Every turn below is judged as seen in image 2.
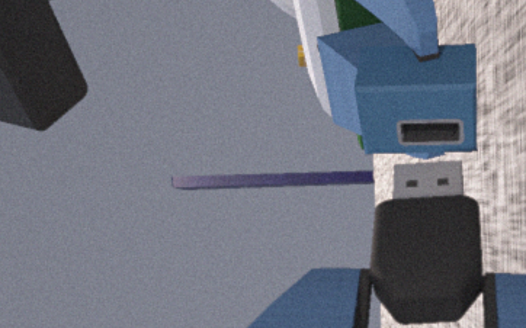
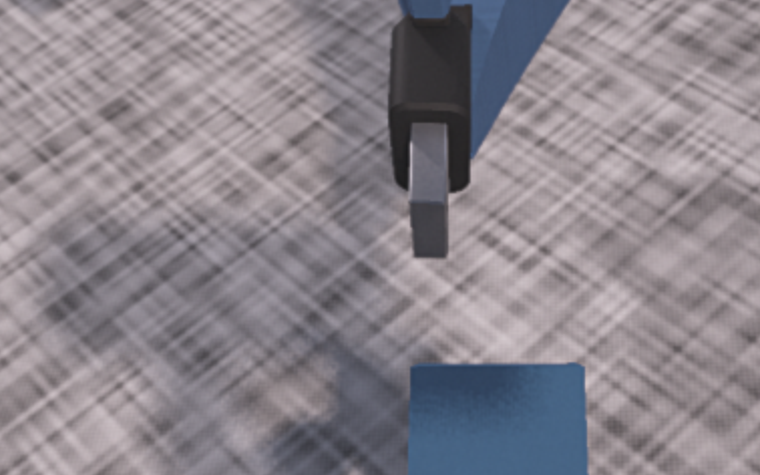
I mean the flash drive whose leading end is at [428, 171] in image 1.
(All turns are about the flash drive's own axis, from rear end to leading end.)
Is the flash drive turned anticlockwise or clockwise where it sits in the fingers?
Clockwise
